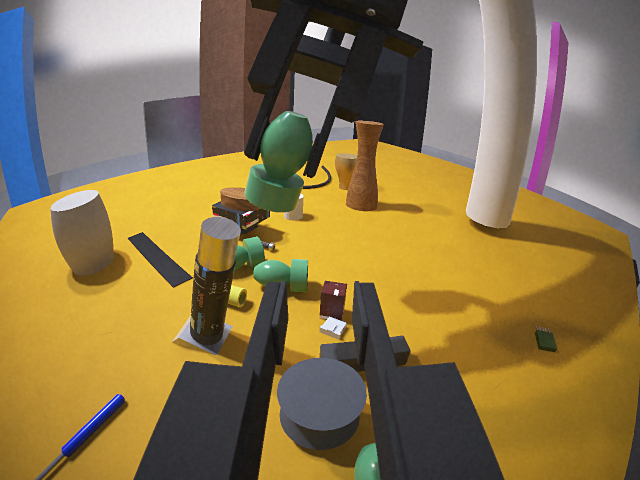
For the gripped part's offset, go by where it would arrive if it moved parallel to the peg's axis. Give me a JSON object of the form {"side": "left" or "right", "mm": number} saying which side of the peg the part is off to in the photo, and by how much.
{"side": "right", "mm": 23.5}
